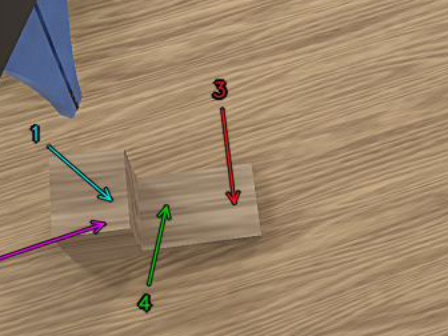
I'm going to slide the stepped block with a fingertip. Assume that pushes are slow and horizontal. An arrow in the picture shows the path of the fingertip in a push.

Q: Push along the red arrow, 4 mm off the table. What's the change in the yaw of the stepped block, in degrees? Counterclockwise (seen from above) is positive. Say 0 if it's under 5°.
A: -19
